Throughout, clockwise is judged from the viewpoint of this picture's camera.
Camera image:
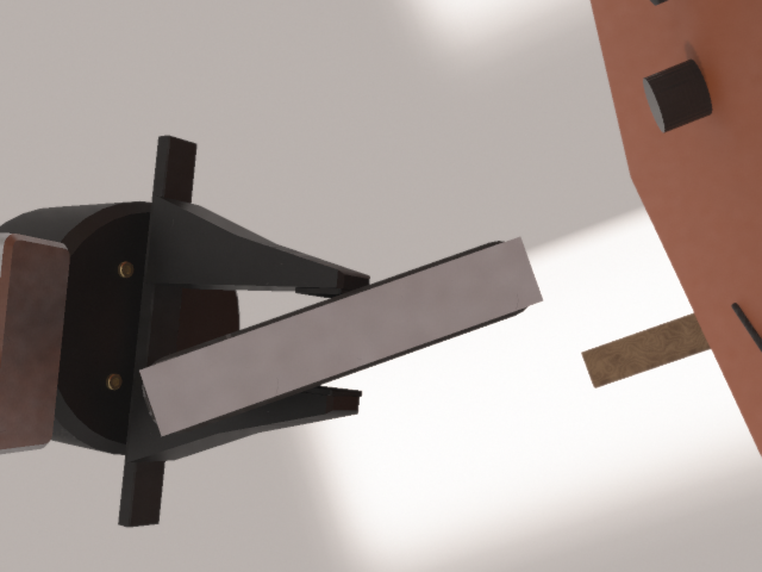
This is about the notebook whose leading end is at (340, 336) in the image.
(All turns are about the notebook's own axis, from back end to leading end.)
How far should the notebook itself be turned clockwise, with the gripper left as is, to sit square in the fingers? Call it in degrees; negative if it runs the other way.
24
